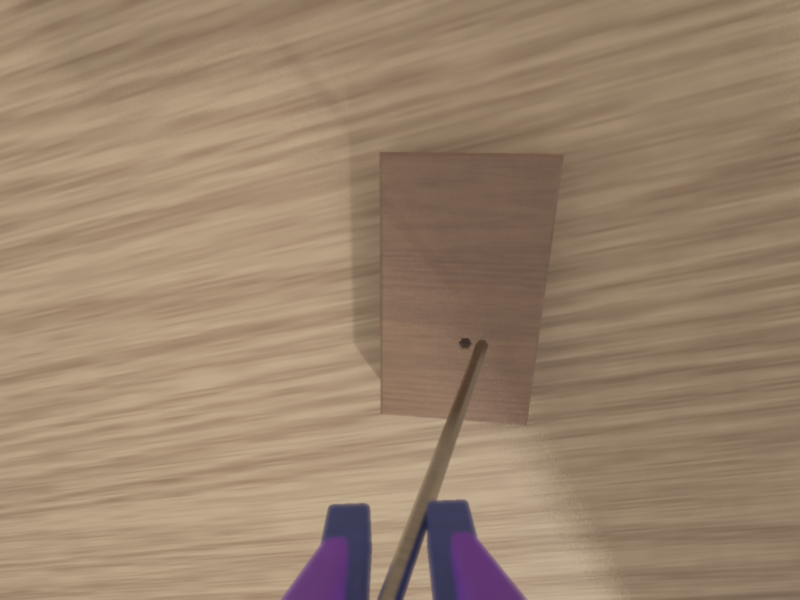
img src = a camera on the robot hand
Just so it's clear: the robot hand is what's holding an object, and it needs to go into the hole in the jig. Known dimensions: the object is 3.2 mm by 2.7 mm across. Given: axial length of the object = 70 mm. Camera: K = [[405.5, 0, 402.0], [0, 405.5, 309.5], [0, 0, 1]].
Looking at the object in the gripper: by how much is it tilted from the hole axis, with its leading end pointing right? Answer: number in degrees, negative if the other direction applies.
15

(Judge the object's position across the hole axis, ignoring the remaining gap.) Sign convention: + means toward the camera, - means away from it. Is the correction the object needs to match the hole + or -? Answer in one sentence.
The correction is -.

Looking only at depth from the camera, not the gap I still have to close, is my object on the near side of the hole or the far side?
It's on the near side.

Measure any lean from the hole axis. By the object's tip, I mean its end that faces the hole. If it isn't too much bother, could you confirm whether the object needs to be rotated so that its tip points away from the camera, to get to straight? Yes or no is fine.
Yes

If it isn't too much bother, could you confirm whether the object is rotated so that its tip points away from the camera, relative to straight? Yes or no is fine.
No

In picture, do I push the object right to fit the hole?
No

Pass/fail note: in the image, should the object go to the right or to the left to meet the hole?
To the left
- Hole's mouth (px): (465, 343)
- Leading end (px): (482, 344)
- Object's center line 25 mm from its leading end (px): (460, 405)
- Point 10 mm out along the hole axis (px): (466, 359)
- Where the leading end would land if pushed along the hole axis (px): (479, 330)
